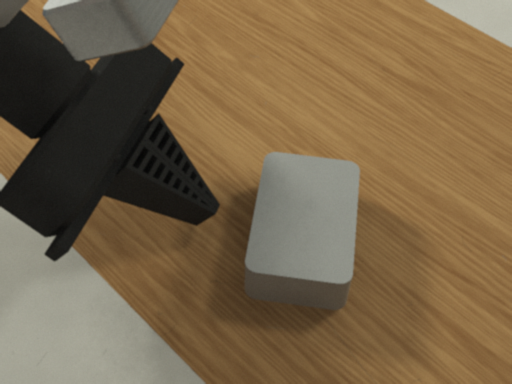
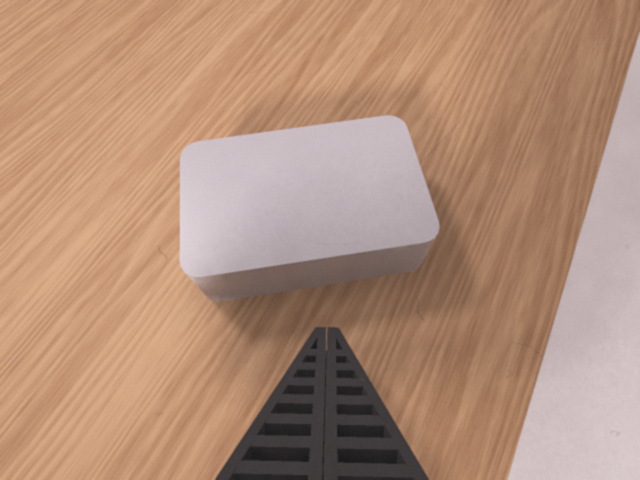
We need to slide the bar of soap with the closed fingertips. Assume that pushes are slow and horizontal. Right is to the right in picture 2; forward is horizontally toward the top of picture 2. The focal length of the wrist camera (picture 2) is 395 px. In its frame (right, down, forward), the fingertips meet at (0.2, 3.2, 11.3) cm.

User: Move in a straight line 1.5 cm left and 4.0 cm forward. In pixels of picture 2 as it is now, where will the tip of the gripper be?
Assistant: (282, 228)

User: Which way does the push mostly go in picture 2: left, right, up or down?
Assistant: up

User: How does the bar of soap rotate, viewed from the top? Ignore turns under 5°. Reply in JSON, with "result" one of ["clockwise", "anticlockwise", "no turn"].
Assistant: {"result": "clockwise"}

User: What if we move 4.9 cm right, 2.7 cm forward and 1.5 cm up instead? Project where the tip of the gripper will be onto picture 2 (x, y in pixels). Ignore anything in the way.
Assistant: (500, 242)
